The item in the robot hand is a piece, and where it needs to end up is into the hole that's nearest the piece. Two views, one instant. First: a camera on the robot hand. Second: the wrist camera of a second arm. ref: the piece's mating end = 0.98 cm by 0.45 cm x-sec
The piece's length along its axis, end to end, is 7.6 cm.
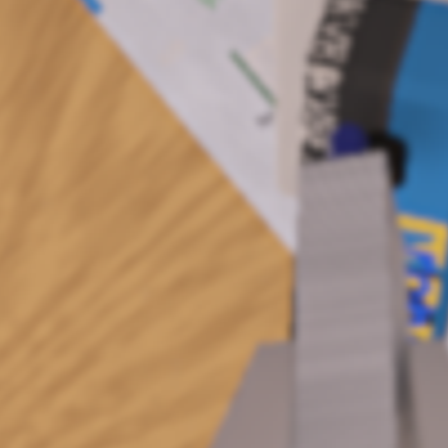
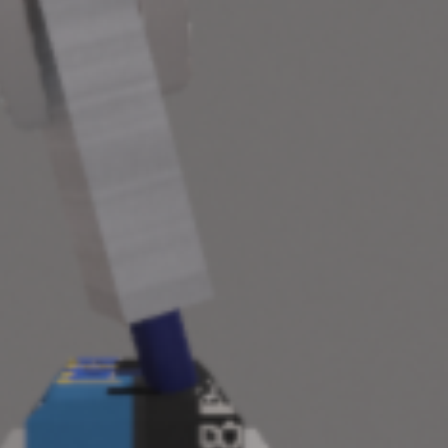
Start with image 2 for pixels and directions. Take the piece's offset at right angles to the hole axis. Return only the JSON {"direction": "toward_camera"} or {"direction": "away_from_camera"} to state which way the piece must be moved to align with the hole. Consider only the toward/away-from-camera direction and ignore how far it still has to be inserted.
{"direction": "away_from_camera"}
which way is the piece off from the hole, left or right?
right
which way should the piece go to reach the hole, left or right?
left
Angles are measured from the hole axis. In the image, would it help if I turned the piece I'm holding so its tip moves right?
No
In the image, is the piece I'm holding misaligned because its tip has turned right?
Yes
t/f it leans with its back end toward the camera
true
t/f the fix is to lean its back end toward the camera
false
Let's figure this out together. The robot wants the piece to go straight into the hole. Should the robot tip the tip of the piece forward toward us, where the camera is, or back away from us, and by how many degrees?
Forward toward us, 9 degrees.
